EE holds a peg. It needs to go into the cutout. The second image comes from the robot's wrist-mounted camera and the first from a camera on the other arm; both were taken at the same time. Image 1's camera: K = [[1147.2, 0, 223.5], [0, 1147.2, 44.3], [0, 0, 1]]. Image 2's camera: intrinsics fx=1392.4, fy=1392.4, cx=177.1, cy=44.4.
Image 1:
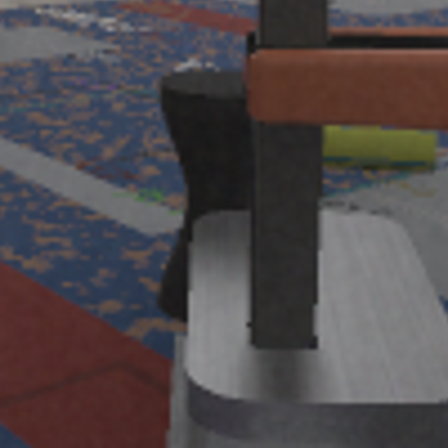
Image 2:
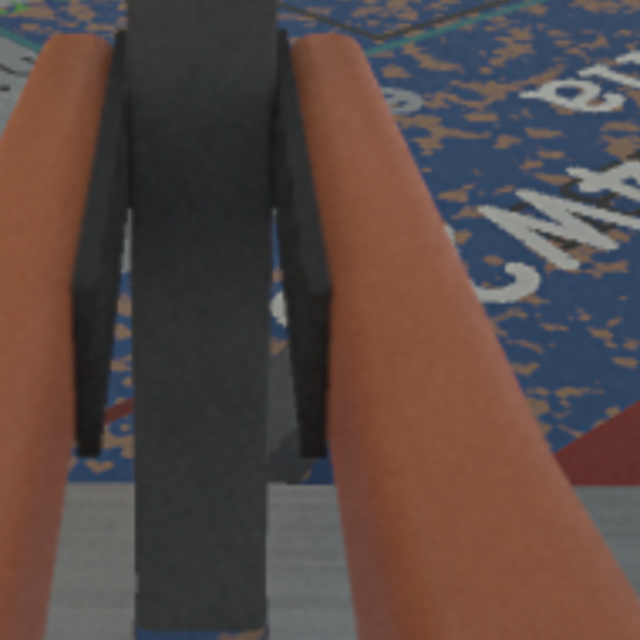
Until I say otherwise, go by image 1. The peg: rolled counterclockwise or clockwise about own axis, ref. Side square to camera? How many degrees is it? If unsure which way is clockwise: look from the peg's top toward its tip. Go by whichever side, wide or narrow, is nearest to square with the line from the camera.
Unclear from this view: somewhere between 20 degrees clockwise and 13 degrees counterclockwise. I'd look again from closer, or from another side.
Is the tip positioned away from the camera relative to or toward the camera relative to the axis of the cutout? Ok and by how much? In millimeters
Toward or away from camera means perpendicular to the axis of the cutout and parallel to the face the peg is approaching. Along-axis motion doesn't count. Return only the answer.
0.0 mm
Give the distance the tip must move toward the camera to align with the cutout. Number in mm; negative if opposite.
0.0
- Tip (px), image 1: (280, 328)
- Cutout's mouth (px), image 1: (282, 334)
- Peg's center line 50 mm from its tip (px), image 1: (291, 27)
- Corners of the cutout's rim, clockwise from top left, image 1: (246, 319), (313, 320), (319, 349), (249, 348)
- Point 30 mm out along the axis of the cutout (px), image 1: (288, 157)
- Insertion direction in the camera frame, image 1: [-0.03, 0.98, 0.18]
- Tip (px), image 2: (200, 586)
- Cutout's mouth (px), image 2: (201, 598)
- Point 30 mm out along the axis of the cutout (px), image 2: (201, 287)
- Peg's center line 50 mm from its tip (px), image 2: (201, 31)
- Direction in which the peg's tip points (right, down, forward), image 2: [0.00, 0.94, 0.33]
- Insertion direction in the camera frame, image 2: [0.00, 0.94, 0.33]
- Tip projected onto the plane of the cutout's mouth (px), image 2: (200, 595)
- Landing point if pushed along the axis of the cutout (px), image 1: (280, 334)
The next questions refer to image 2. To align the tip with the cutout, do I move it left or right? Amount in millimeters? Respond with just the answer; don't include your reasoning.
0.0 mm
